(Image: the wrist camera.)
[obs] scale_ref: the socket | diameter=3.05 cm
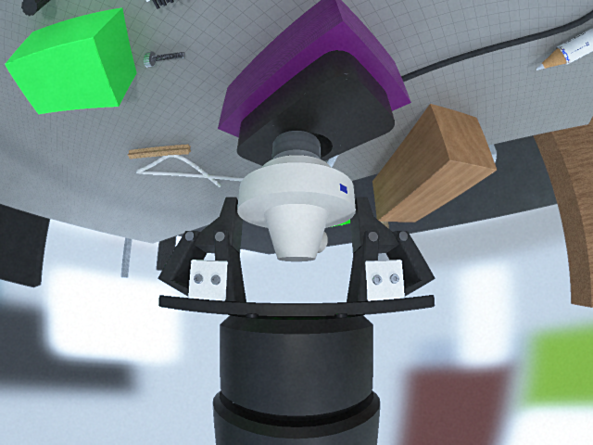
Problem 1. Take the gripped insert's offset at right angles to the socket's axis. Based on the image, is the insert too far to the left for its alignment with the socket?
Yes

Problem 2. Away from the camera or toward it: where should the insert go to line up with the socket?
Away from it
